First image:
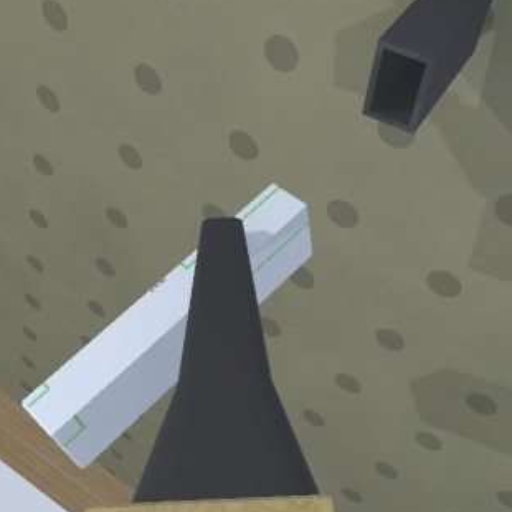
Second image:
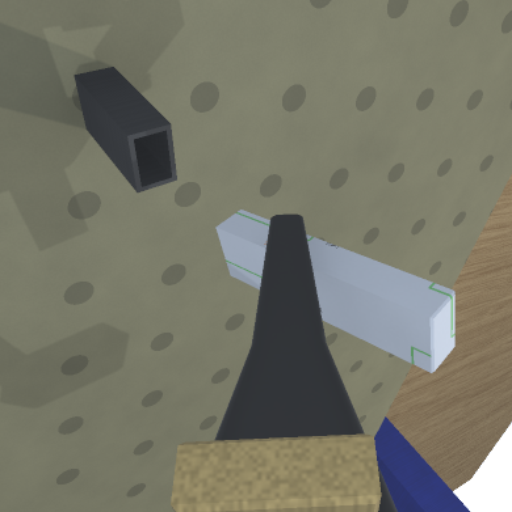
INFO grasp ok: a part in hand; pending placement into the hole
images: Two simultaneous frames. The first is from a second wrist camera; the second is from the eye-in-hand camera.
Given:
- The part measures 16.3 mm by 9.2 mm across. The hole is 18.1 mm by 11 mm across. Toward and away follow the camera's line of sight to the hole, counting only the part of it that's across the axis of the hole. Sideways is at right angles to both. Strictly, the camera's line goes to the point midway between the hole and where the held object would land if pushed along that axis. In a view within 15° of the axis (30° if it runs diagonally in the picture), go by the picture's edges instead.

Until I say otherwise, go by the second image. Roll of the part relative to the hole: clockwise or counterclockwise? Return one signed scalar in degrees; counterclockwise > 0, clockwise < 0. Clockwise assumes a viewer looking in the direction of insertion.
6
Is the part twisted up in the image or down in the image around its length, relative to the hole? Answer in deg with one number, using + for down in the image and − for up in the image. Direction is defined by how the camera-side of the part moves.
6
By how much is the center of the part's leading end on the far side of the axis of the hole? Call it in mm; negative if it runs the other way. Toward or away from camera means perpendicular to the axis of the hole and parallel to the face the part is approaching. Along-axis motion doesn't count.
-2
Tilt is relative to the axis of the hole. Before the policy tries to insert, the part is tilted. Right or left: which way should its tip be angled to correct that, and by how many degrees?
Right, 18 degrees
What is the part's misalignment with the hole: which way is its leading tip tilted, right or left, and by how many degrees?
Left, 18 degrees
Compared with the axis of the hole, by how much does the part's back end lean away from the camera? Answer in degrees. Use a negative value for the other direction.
-5
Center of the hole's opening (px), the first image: (396, 88)
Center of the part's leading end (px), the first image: (294, 218)
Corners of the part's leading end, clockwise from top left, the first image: (276, 184), (306, 204), (312, 250), (283, 231)
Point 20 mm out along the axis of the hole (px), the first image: (361, 130)
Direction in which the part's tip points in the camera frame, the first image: [0.70, -0.64, 0.32]
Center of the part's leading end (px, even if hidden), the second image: (234, 242)
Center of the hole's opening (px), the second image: (153, 159)
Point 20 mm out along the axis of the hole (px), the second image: (181, 190)
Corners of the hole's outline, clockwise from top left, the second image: (133, 139), (166, 130), (172, 177), (141, 187)
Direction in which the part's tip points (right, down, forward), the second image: [-0.75, -0.32, 0.58]
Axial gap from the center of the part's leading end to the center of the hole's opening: 51 mm
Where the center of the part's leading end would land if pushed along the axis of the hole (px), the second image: (153, 152)
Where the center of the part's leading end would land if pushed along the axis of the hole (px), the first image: (393, 97)
